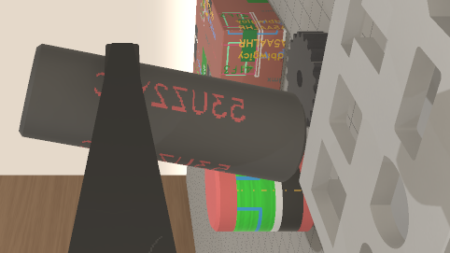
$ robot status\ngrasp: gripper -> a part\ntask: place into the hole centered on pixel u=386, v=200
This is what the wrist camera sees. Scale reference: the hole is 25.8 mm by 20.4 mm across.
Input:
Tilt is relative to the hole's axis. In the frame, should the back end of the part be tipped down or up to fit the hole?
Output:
down

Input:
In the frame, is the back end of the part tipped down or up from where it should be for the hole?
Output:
up

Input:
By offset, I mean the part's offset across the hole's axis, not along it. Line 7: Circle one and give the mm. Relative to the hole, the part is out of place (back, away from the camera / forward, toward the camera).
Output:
Forward, toward the camera, 11.2 mm

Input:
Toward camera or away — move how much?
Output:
11.2 mm away from the camera.

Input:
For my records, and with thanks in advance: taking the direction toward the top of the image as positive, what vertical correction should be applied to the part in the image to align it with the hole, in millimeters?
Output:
-17.5 mm

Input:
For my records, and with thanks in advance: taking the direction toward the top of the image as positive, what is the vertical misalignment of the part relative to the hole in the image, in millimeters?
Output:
+17.5 mm

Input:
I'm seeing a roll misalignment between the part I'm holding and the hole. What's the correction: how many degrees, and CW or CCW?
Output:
2.7° CCW

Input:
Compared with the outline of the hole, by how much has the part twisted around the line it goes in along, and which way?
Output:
Clockwise, 2.7°.

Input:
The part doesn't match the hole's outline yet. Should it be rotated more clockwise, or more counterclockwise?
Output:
It should be rotated more counterclockwise.

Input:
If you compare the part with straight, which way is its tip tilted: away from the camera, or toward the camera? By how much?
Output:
Away from the camera, 9.8 degrees

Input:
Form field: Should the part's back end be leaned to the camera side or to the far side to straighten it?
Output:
The back end should be leaned 9.8° to the far side.
